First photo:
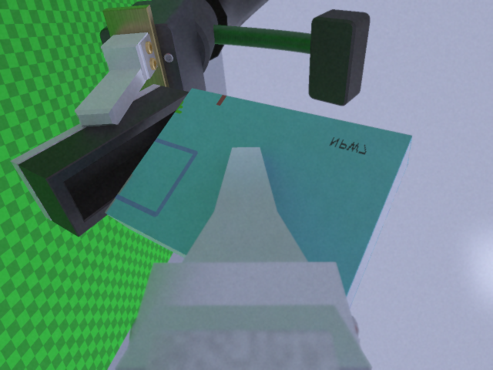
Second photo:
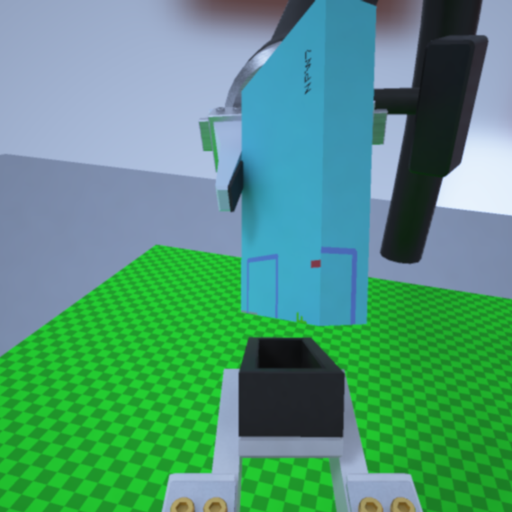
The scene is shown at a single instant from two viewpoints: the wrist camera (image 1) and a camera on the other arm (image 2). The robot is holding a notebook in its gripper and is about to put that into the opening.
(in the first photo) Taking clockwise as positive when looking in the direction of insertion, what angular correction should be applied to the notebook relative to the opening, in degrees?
24°
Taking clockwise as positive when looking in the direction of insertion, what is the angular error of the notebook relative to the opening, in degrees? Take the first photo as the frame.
-24°
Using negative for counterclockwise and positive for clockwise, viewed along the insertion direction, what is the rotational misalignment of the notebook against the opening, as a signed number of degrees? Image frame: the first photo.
-24°
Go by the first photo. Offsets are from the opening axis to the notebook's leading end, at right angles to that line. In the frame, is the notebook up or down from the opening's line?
It's up from the line in the frame.
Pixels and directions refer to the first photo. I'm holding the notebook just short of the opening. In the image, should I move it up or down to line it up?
down
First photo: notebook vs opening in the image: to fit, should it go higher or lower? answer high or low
low
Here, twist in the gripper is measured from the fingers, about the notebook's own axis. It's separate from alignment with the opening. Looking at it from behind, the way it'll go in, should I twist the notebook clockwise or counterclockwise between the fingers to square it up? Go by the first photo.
clockwise
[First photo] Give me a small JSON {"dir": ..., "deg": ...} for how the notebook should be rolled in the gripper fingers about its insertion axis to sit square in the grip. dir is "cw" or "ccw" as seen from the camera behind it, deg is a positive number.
{"dir": "cw", "deg": 31}
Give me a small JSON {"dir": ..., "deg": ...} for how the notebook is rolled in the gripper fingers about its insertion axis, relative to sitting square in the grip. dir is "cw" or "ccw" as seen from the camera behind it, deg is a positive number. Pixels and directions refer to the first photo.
{"dir": "ccw", "deg": 31}
